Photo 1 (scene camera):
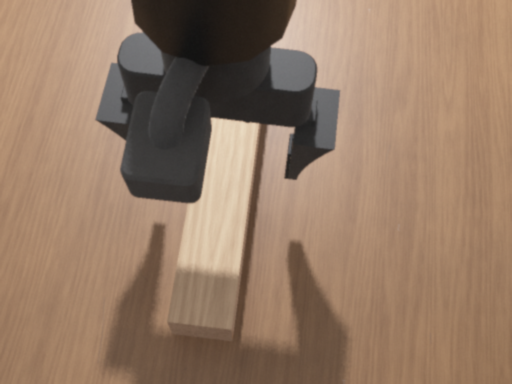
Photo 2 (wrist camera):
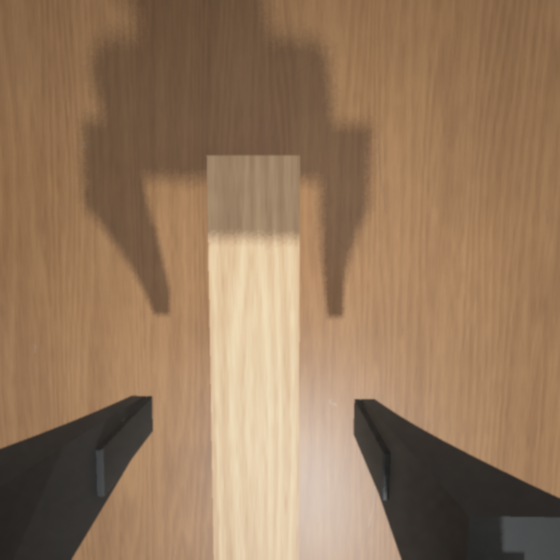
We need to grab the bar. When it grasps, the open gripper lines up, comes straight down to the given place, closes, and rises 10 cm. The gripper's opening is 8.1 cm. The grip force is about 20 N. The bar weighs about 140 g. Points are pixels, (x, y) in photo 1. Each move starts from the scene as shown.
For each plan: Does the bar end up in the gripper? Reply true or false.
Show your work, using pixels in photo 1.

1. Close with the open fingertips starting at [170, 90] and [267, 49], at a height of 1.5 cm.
Way in: clear.
The fingers overlap it by 1.7 cm from their tips.
They meet a corner or a slope.
That's too steep for friction to hold.
Answer: false

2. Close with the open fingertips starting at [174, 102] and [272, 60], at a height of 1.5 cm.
Way in: clear.
The fingers overlap it by 1.7 cm from their tips.
They meet a corner or a slope.
That's too steep for friction to hold.
Answer: false

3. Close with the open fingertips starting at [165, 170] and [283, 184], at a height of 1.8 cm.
Way in: clear.
The fingers overlap it by 1.4 cm from their tips.
Width at the pads: 3.8 cm
Once gripped, the pads press on it head-on.
Weight: about 140 g
Center of mass: [221, 194], 1.2 cm horizontally from the middle of where it's gripped
The pads can hold that.
Answer: true
